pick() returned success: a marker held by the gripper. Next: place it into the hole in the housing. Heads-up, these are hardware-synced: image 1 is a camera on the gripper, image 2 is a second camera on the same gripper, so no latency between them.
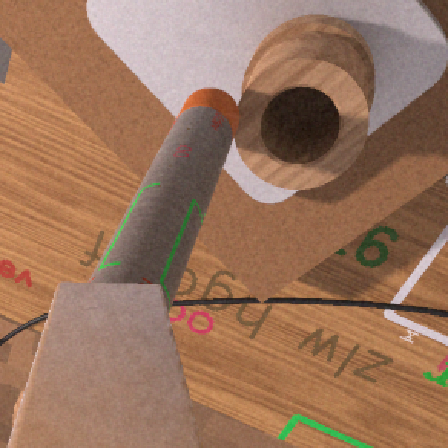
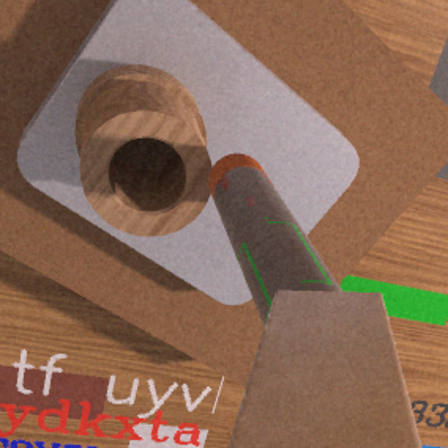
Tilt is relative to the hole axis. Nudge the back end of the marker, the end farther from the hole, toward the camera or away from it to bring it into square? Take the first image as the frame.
Toward the camera
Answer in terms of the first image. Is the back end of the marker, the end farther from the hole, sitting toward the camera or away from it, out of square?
Away from it
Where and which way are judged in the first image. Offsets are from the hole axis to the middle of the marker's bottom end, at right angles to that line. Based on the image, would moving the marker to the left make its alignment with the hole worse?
Yes
